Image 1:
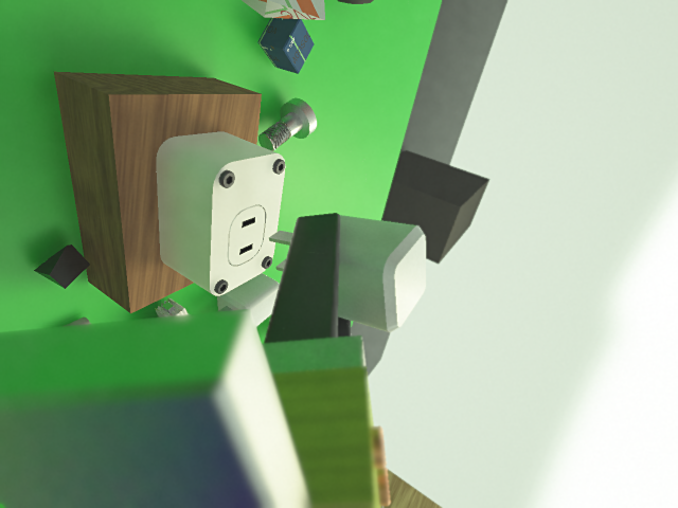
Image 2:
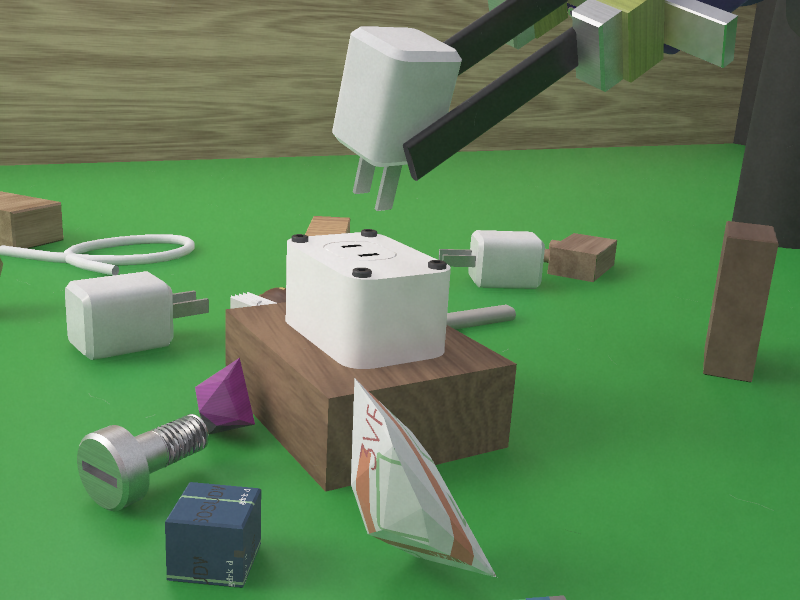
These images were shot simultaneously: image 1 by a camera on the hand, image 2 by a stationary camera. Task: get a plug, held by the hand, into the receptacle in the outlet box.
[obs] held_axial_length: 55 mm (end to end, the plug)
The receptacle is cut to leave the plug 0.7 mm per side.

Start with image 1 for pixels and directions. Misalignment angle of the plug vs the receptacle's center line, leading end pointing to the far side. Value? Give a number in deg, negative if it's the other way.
11
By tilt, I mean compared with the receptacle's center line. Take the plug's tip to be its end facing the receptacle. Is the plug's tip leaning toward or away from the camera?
It's leaning away from the camera.
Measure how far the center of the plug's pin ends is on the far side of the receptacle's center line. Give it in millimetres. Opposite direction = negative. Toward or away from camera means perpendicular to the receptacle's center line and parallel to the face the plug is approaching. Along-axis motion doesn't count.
-3
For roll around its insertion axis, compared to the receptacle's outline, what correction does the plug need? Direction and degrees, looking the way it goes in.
Clockwise 10°
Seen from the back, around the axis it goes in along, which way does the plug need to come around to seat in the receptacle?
Clockwise
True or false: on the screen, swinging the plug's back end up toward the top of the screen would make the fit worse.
True
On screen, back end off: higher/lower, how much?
Higher, 12°
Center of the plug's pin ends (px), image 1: (277, 250)
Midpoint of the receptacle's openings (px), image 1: (247, 236)
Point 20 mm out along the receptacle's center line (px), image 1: (285, 256)
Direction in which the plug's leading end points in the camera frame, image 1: [-0.84, -0.17, 0.51]
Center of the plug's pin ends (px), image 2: (371, 201)
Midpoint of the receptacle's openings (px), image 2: (359, 250)
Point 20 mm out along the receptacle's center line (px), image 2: (362, 192)
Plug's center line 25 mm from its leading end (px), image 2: (387, 131)
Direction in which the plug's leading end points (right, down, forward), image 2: [-0.21, 0.84, 0.50]
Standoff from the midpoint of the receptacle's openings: 17 mm
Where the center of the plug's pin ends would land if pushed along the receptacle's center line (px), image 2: (369, 251)
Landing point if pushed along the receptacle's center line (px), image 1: (243, 232)
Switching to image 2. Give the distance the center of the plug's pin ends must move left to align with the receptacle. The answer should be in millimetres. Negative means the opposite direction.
3
